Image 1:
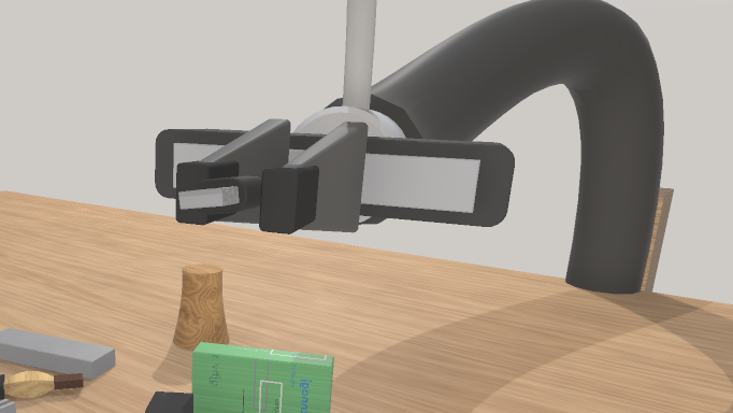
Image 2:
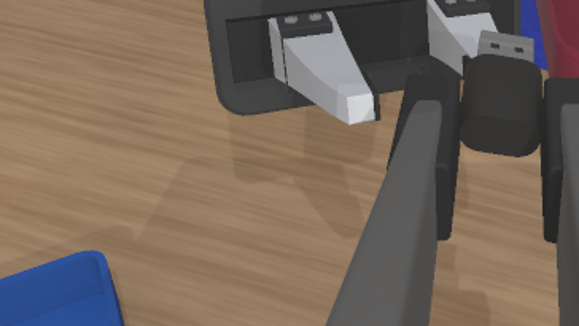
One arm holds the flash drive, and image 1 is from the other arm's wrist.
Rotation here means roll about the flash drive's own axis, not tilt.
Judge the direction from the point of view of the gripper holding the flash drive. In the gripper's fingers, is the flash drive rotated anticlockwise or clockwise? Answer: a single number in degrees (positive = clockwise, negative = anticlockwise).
+9.1

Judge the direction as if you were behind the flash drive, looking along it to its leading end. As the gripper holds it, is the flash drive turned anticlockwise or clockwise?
Clockwise

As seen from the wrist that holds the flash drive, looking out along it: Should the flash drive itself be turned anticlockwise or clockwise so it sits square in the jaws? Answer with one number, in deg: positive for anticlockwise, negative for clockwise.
+9.1

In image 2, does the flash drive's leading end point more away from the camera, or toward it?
Away
